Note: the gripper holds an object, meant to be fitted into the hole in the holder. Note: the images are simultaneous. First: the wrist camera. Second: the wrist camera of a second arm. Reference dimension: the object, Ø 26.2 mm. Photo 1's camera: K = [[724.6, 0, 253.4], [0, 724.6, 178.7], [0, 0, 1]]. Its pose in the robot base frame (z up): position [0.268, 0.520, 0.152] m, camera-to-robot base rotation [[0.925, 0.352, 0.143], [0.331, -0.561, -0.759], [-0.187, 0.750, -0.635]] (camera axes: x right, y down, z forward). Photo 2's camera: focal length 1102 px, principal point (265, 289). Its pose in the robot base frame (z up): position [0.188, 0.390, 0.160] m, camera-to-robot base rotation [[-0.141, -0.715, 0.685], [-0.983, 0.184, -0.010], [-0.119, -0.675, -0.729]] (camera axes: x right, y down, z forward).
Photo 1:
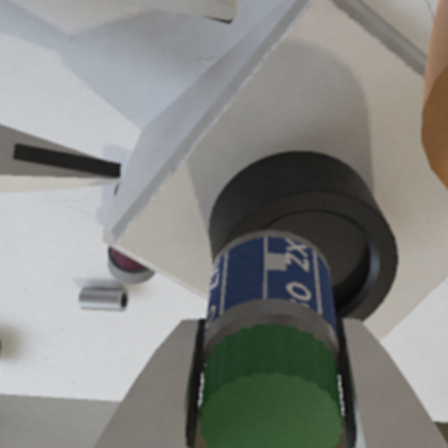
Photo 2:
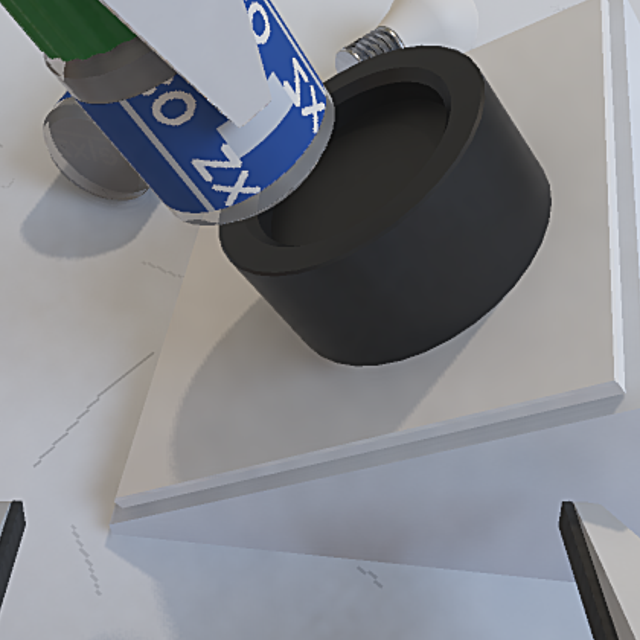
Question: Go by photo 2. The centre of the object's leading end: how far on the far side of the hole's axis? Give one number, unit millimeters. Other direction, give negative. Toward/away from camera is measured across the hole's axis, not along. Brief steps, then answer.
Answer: Photo 2: leading end at (253, 158), hole at (342, 153)
Photo 1: leading end at (270, 273), hole at (307, 272)
Let g be the gap along the axis, d the offset away from photo 2's camera, and s the offset to the right in photo 2
s ≈ -10.2 mm
In photo 2 it looks 6.8 mm out along the axis: 0.87 g + 0.5 d + 0.02 s = 6.8
In photo 1 it looks -8.0 mm across the axis (right is positive): 0.92 d - 0.4 s = -8.0
Solving: g = 15.6 mm, d = -13.1 mm
Answer: -13.1

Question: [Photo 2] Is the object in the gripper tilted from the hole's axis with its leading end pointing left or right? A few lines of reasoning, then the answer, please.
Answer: Leading end at (253, 158)
10 mm back along its center line: (215, 106)
If it were straight, that would be at (209, 105)
The difference has a component of 4.3 px right
At about 7.78 px/mm, that's 4.3 / 7.78 = 0.6 mm
Its back end leans asin(0.6 / 10) = 3° that way, so its leading end points left
Answer: Left

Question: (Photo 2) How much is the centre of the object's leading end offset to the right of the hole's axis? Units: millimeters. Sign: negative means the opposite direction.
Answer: -10.2

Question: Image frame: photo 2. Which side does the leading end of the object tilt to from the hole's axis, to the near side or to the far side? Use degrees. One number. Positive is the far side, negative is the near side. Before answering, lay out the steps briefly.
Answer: If it were straight, the object would be seen about 63° from end-on
It's seen about 55° from end-on
Its back end leans 63 - 55 = 8° to the near side, so its leading end points to the far side
Answer: 8
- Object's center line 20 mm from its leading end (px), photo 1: (270, 335)
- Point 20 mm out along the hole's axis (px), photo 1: (324, 323)
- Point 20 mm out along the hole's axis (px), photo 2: (267, 56)
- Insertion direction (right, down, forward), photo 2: [0.57, 0.62, 0.54]
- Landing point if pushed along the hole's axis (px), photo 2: (317, 234)
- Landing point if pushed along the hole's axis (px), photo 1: (261, 236)

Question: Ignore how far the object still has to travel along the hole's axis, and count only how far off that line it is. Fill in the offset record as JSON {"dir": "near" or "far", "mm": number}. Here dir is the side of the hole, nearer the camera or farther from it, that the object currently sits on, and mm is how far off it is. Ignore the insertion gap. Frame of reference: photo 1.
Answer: {"dir": "near", "mm": 14.4}

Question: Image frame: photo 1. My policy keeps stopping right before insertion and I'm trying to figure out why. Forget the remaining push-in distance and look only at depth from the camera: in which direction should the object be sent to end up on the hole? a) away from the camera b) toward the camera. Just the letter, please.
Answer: a
